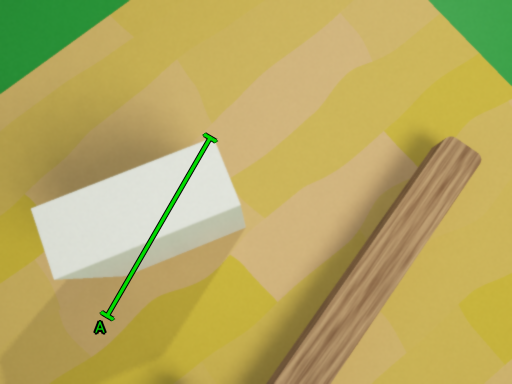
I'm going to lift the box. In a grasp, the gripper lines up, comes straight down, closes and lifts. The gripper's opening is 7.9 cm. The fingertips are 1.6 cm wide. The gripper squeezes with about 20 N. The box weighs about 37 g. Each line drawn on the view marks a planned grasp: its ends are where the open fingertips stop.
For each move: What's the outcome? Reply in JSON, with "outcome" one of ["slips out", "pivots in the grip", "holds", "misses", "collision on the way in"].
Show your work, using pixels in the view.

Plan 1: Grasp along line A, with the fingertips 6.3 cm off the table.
Open fingertips: [107, 315] and [210, 137]
Way in: clear.
The fingers overlap it by 2.2 cm from their tips.
Width at the pads: 5.5 cm
Once gripped, the pads press on it head-on.
Weight: about 37 g
Center of mass: [161, 220], 0.8 cm horizontally from the middle of where it's gripped
The pads can hold that.
Answer: {"outcome": "holds"}
